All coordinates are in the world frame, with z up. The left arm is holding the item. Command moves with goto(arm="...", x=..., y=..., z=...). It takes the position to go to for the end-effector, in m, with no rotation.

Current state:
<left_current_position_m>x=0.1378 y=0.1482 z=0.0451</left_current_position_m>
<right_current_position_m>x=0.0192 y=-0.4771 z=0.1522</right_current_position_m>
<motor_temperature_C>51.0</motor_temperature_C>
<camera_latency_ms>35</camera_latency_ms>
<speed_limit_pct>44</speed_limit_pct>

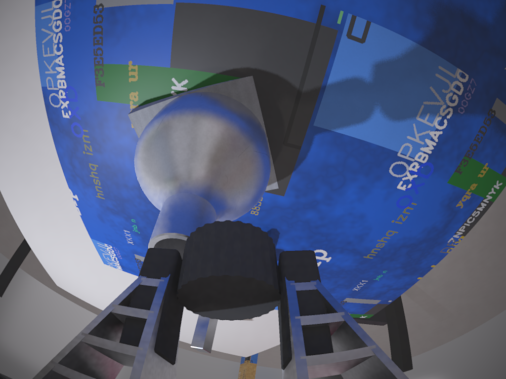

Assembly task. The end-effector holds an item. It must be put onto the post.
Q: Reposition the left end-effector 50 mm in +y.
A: goto(arm="left", x=0.1378, y=0.1982, z=0.0451)
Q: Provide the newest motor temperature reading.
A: 51.0 C
